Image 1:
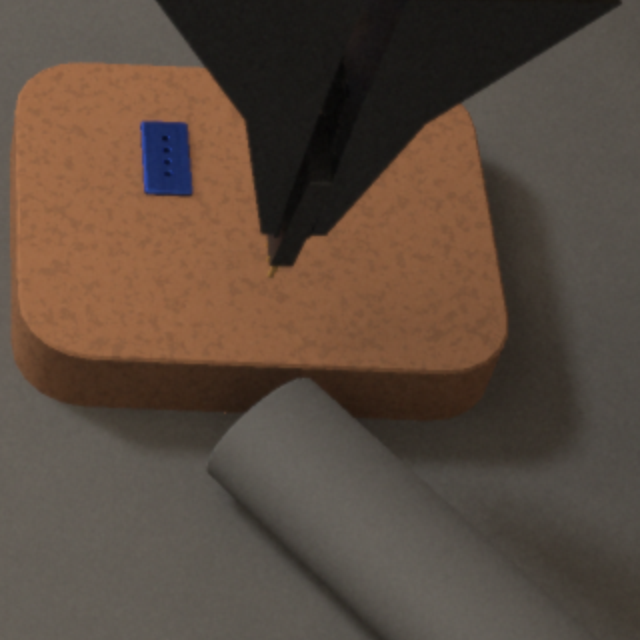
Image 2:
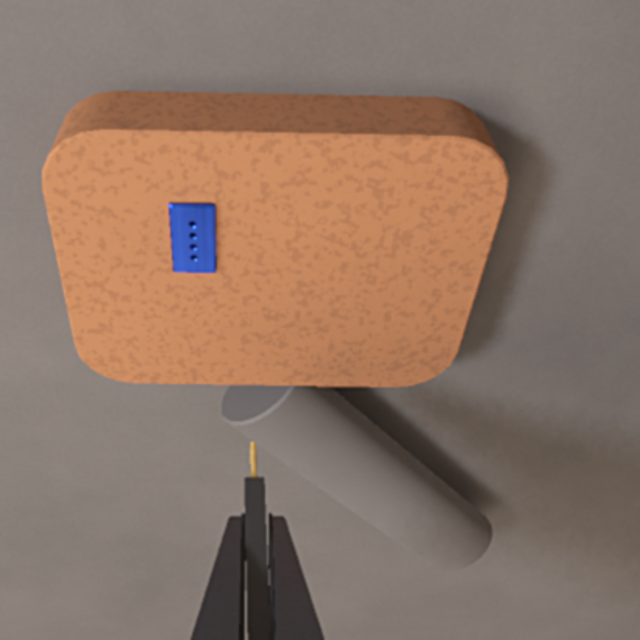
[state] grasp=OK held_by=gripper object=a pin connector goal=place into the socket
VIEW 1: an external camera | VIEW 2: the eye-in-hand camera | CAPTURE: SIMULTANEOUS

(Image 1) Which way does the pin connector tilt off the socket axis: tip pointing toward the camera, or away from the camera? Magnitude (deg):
Away, 10.9 degrees
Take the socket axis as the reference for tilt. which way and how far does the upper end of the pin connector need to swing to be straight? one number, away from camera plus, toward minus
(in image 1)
+10.9°
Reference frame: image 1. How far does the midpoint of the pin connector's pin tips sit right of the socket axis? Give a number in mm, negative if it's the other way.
+19.1
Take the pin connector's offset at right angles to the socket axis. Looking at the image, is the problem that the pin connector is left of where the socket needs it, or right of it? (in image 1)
It's right of it.
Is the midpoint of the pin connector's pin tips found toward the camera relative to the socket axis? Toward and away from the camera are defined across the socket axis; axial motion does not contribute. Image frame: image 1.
Yes
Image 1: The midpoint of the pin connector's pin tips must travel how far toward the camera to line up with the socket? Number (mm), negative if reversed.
-30.6
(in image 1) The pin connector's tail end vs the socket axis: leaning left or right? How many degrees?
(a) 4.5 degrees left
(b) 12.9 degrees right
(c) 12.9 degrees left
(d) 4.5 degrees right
d
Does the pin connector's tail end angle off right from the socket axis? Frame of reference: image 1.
Yes
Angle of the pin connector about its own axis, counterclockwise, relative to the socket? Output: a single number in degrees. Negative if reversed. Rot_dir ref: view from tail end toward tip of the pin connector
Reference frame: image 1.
+1.6
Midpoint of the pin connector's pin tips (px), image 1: [269, 252]
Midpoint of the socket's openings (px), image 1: [166, 155]
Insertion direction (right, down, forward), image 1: [-0.03, 0.63, 0.77]
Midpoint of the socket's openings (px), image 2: [193, 241]
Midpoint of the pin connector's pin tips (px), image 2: [253, 451]
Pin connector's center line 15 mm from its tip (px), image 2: [255, 537]
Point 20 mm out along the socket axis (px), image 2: [183, 325]
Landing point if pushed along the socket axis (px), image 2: [253, 369]
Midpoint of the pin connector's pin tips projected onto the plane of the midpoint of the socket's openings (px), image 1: [249, 325]
